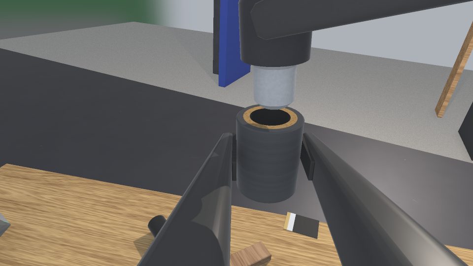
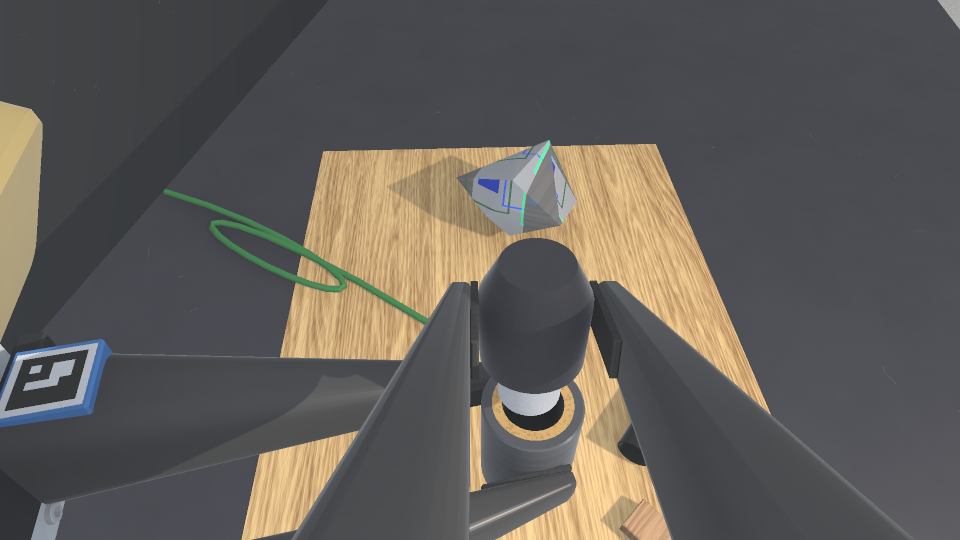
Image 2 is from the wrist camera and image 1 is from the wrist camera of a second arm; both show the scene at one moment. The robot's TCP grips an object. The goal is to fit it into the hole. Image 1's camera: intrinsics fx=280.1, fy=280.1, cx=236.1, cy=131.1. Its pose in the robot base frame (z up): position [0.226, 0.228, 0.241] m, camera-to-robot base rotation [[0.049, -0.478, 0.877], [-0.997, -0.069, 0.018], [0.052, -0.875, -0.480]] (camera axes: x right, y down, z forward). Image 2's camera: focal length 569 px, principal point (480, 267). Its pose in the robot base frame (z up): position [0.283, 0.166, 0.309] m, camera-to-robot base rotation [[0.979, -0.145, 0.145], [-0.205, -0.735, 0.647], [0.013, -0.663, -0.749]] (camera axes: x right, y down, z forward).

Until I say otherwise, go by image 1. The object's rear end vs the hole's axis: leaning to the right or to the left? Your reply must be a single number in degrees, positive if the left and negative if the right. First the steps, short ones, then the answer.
Tip at (273, 103)
10 mm back along its center line: (274, 71)
If it were straight, that would be at (275, 71)
The difference has a component of 1.4 px to the left
At about 3.56 px/mm, that's 1.4 / 3.56 = 0.4 mm
Its rear end leans asin(0.4 / 10) = 2° that way, so its tip points to the right
Final answer: 2
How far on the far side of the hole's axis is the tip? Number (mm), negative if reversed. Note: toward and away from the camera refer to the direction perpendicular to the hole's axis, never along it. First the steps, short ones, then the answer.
Image 1: tip at (273, 103), hole at (270, 116)
Image 2: tip at (528, 394), hole at (533, 402)
Let g be the gap along the axis, d the offset away from image 1's camera, and s the offset to the right in image 1
s ≈ 0.9 mm
In image 1 it looks 3.8 mm out along the axis: 0.9 g + 0.43 d = 3.8
In image 2 it looks -1.1 mm across the axis (right is positive): 0.96 d + 0.29 s = -1.1
Solving: g = 4.9 mm, d = -1.4 mm
Final answer: -1.4
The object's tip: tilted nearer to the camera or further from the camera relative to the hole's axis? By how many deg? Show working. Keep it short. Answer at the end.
If it were straight, the object would be seen about 67° from end-on
It's seen about 66° from end-on
Its rear end leans 67 - 66 = 1° nearer to the camera, so its tip points further from the camera
Final answer: 1° further
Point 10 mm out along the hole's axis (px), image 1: (271, 85)
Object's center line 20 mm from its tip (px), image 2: (533, 327)
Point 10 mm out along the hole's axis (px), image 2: (536, 374)
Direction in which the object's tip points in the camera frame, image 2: [0.02, 0.73, 0.68]
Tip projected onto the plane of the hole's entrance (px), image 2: (527, 407)
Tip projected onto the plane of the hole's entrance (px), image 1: (273, 118)
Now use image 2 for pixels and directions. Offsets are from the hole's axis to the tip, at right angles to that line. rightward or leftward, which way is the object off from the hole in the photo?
leftward
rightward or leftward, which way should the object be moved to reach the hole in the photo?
rightward
